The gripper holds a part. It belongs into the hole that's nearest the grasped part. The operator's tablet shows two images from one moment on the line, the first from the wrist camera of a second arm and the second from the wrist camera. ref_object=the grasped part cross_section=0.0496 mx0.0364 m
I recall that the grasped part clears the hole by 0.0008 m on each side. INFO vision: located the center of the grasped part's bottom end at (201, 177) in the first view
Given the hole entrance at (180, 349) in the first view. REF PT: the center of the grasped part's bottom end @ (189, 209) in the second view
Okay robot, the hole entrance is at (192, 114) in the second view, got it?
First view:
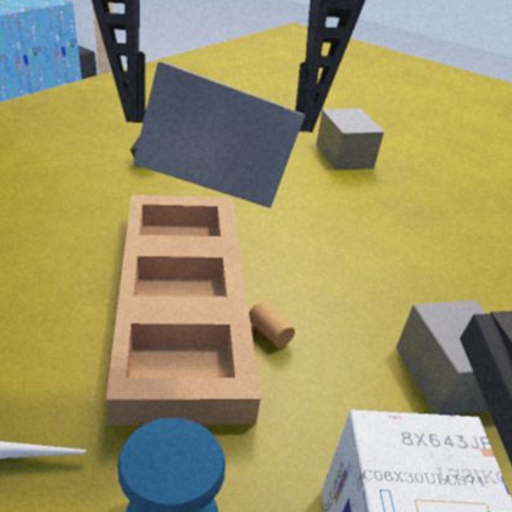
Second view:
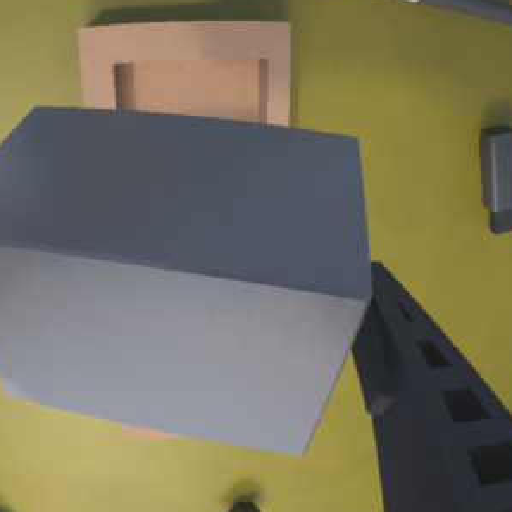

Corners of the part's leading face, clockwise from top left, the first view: (141, 149), (256, 187), (269, 208), (134, 164)
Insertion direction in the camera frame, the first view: [-0.06, 0.71, 0.70]
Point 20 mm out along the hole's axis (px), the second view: (197, 127)
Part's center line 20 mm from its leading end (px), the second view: (159, 295)
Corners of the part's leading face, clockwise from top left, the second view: (39, 107), (354, 138), (314, 301), (72, 264)
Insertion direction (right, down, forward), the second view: [-0.04, -0.52, 0.85]
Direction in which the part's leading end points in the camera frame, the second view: [0.22, -0.73, 0.65]
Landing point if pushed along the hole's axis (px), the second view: (171, 111)
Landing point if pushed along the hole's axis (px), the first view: (195, 351)

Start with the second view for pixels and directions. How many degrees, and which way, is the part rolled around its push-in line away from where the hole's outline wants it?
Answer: 2.6° clockwise.

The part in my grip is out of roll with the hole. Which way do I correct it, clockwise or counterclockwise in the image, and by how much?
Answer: Counterclockwise, by 2.6°.

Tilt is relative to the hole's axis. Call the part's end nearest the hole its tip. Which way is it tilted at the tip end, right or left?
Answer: right

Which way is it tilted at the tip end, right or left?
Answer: right

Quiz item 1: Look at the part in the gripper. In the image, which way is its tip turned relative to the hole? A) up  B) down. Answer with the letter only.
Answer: A

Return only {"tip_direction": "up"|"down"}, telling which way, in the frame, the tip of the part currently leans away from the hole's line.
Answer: {"tip_direction": "up"}

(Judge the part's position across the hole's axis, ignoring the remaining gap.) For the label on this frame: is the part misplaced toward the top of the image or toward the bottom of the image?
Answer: Top

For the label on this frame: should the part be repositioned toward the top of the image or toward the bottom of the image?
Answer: Bottom

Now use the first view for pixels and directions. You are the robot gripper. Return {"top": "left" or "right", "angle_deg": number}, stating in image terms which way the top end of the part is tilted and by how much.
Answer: {"top": "right", "angle_deg": 15.3}

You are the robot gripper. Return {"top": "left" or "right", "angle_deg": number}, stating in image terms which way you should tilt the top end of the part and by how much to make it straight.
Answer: {"top": "left", "angle_deg": 15.3}
